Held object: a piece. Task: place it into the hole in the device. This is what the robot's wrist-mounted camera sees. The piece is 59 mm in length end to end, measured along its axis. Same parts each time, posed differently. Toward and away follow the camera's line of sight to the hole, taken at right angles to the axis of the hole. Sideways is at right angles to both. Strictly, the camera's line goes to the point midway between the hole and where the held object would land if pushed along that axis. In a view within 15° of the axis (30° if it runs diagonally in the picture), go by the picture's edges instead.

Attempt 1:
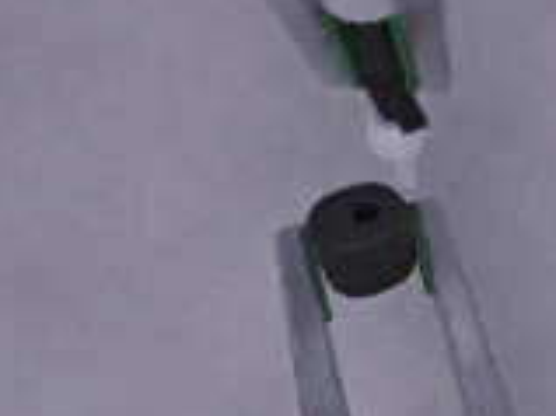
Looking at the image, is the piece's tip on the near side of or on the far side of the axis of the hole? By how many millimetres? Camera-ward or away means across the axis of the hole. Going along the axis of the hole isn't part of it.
far side, 4 mm

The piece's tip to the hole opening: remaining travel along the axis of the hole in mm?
3 mm

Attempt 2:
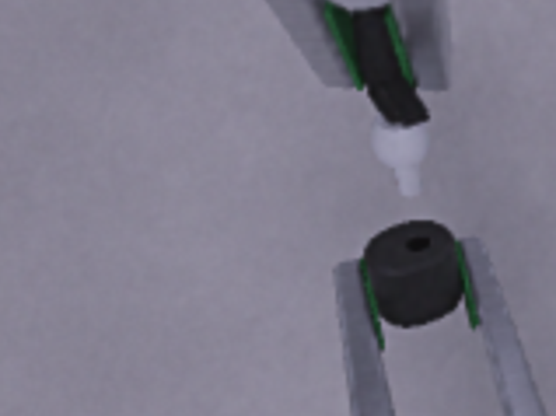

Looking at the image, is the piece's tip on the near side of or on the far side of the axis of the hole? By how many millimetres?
near side, 3 mm

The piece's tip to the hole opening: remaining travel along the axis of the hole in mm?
16 mm

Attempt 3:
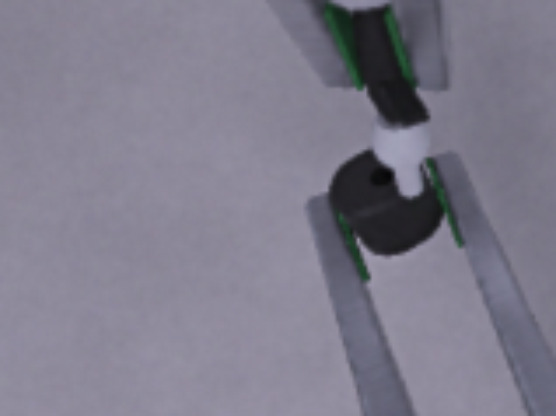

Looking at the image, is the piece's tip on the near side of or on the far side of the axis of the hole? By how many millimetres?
near side, 7 mm

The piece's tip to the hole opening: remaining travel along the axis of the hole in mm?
1 mm

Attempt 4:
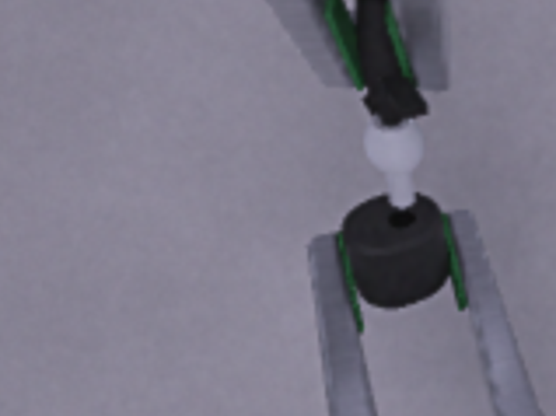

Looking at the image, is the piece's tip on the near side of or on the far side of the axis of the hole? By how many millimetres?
far side, 2 mm

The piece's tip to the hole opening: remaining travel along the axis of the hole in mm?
3 mm

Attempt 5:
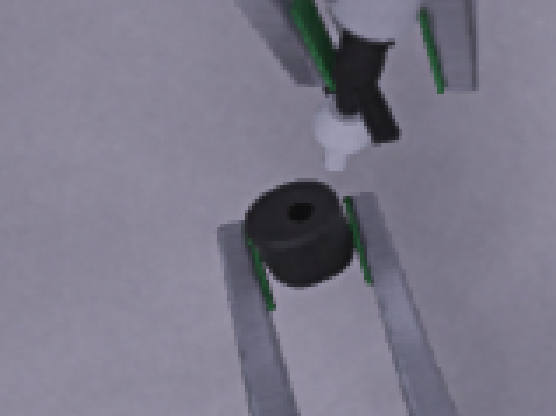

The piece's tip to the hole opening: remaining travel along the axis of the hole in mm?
12 mm
